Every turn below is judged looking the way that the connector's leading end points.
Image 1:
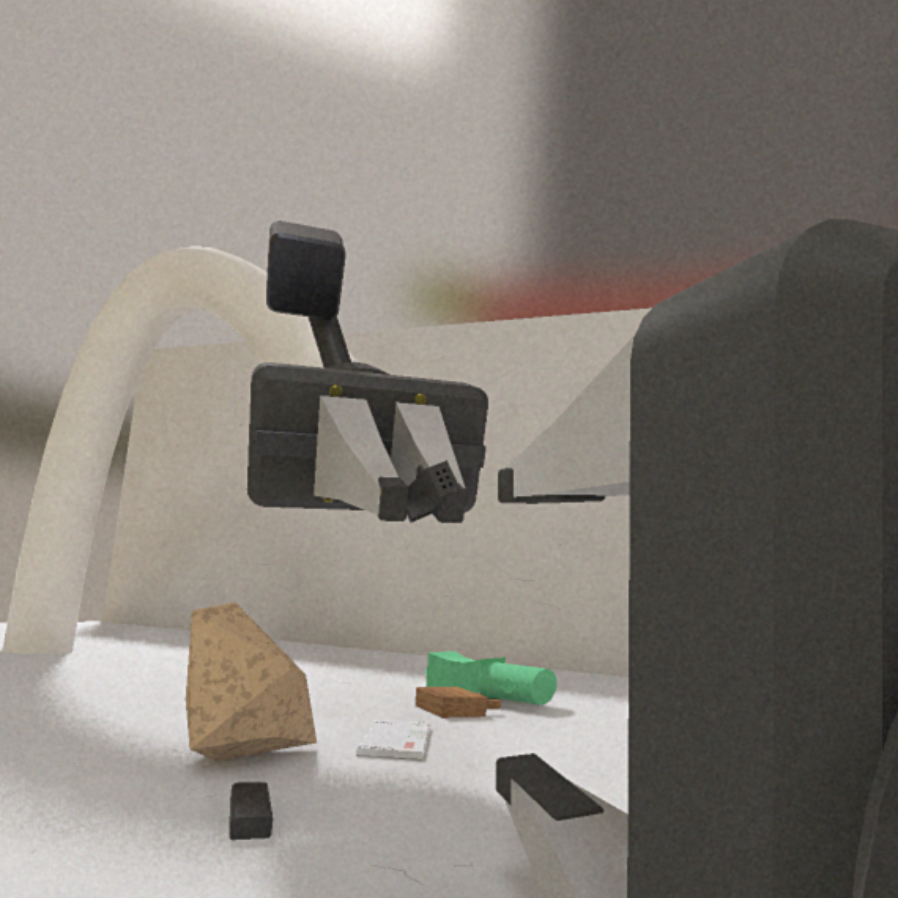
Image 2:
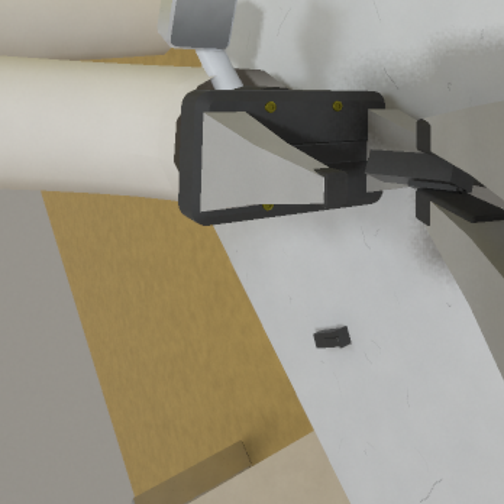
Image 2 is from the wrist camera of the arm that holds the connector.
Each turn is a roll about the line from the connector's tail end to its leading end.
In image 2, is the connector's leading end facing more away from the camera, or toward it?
Away

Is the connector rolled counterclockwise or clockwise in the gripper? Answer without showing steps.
Clockwise

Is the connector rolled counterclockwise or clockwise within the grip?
Clockwise
